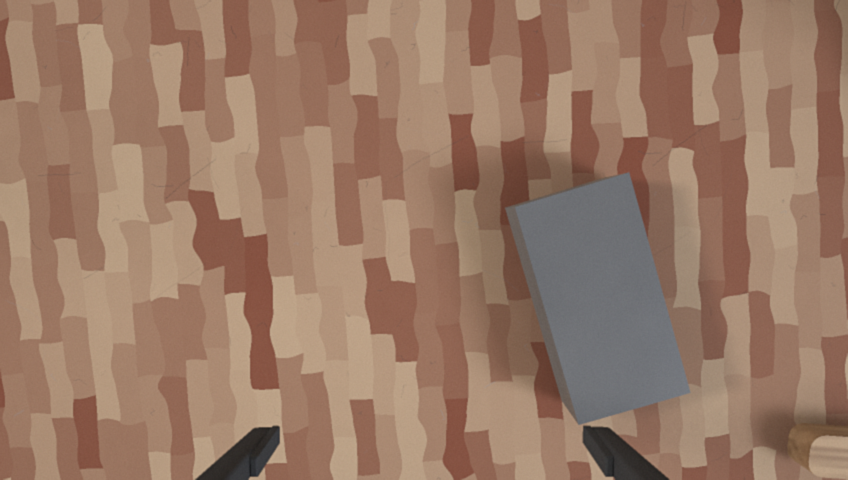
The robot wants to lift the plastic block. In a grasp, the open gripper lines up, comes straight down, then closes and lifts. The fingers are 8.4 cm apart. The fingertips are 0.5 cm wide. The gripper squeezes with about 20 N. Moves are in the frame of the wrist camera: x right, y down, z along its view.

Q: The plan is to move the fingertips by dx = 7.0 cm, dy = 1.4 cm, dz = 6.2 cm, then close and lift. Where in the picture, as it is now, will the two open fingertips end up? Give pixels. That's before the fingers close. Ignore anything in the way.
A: (496, 407) and (702, 407)

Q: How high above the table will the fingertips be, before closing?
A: 1.6 cm

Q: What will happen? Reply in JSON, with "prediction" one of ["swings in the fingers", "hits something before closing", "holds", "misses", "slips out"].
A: {"prediction": "slips out"}

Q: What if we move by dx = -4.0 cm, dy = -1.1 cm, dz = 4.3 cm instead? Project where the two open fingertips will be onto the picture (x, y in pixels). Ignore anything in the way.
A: (205, 357) and (433, 356)

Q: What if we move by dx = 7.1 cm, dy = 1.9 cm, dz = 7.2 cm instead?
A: (495, 410) and (692, 410)
